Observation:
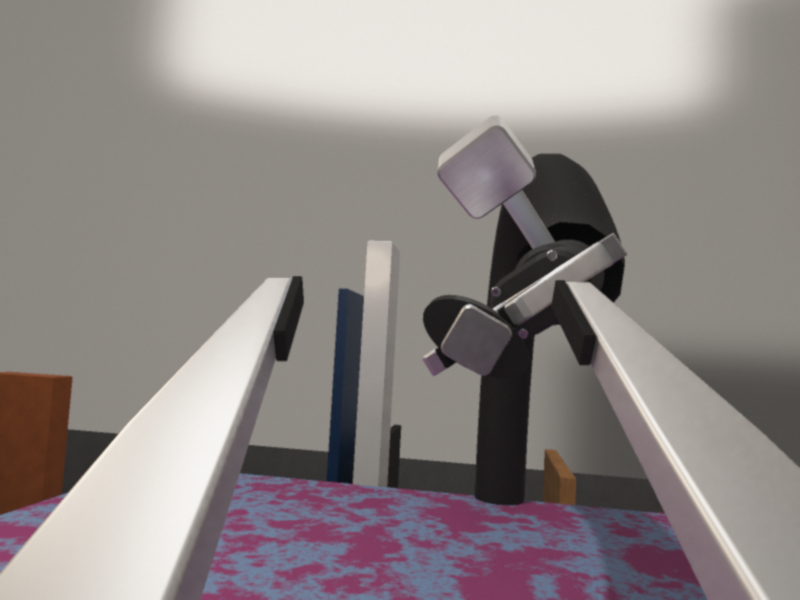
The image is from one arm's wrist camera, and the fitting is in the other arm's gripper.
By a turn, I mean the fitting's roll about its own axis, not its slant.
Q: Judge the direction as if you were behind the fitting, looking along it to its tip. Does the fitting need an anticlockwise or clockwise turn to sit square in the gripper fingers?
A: Anticlockwise

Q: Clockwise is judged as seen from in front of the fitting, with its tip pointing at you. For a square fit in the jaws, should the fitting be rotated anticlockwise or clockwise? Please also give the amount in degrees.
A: Clockwise, 25°

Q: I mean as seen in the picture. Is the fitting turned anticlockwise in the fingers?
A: Yes
